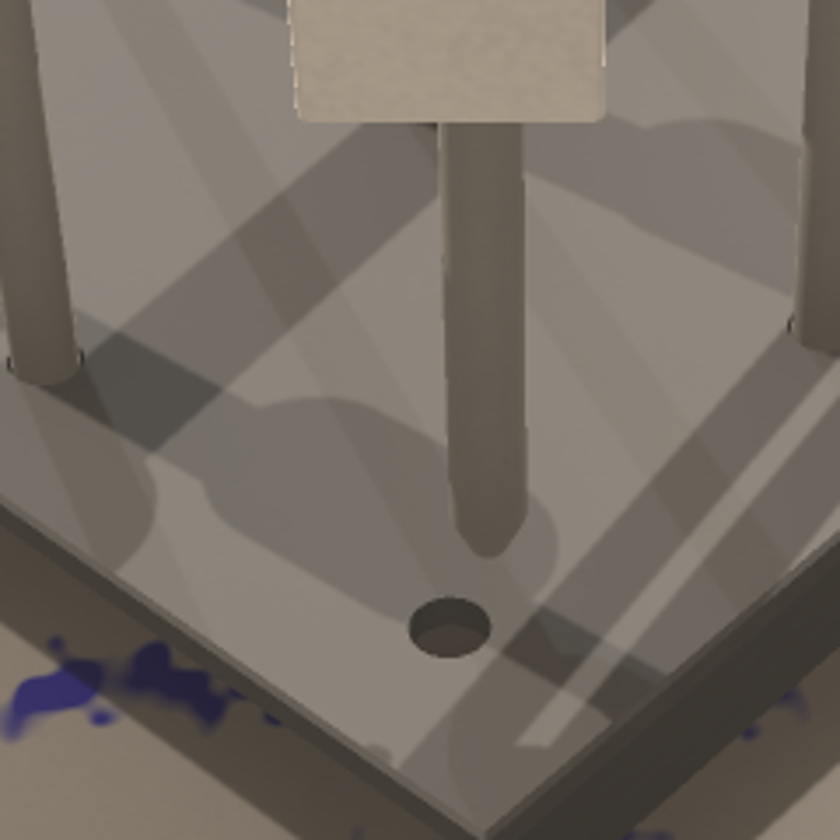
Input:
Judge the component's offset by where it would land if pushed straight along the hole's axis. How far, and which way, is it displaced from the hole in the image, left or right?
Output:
2.6 mm right
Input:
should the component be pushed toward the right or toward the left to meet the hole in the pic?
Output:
toward the left
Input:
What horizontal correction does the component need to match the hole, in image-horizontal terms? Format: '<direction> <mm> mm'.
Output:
left 2.6 mm
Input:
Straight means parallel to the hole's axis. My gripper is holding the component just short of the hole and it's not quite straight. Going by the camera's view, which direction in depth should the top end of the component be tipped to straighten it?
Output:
Away from the camera
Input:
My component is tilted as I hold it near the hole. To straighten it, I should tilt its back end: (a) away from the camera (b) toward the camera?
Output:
a
